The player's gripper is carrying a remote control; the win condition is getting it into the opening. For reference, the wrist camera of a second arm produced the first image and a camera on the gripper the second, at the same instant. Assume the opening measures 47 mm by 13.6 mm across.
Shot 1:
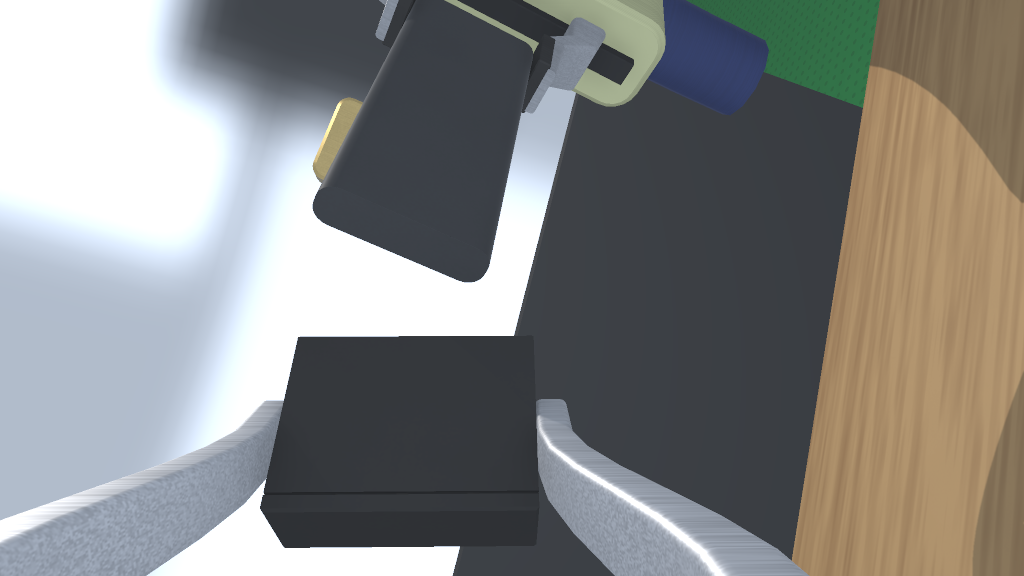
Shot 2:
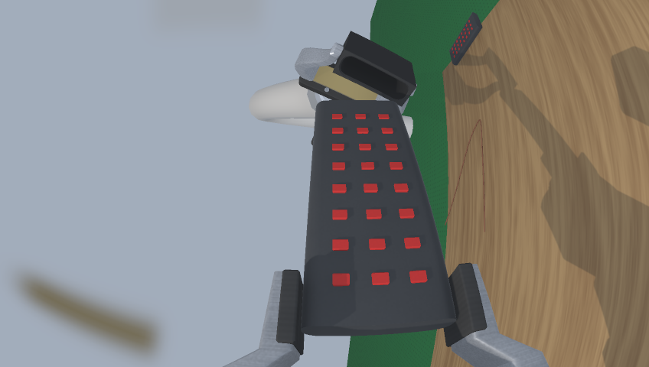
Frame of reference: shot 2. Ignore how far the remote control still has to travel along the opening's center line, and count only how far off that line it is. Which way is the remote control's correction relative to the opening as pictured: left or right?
Right
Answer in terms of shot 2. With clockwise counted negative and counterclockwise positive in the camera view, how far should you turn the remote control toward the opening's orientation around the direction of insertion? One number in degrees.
-25°
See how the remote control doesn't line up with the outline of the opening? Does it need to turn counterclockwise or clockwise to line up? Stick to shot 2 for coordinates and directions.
clockwise
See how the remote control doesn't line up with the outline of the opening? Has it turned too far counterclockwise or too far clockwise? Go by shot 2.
counterclockwise
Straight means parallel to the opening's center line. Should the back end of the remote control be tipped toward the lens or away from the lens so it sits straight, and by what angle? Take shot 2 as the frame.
Away from the lens, 2°
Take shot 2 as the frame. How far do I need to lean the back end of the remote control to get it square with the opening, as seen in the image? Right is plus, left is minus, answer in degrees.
-9°
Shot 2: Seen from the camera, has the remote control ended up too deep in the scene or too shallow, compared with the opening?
Too deep
